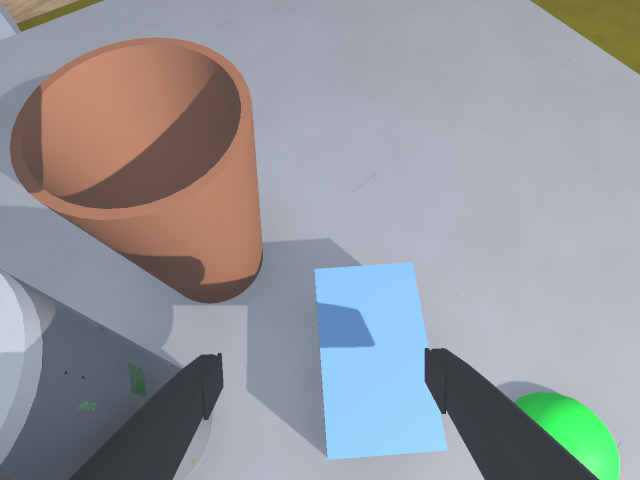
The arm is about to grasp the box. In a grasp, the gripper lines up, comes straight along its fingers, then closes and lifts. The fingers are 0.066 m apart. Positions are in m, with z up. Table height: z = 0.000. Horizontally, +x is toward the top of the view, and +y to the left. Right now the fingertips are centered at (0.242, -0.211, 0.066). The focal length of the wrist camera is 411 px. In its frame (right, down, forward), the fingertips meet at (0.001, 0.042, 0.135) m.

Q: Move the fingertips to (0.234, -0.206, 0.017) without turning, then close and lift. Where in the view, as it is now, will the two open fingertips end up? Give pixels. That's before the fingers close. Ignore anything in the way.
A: (234, 407) and (389, 403)

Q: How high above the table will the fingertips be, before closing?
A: 0.017 m

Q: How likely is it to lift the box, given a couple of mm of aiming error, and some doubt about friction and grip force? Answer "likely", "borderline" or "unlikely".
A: unlikely

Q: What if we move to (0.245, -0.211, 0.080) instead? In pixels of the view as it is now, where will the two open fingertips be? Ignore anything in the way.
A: (213, 349) and (433, 343)

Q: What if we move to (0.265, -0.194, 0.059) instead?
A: (186, 308) and (365, 303)

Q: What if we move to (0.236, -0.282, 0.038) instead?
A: (421, 397) and (595, 392)

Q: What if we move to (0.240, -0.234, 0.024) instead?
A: (300, 392) and (458, 387)

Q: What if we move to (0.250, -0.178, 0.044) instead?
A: (151, 358) and (322, 354)

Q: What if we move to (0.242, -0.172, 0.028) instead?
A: (147, 385) and (308, 381)

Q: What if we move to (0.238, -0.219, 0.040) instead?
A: (256, 392) and (430, 388)
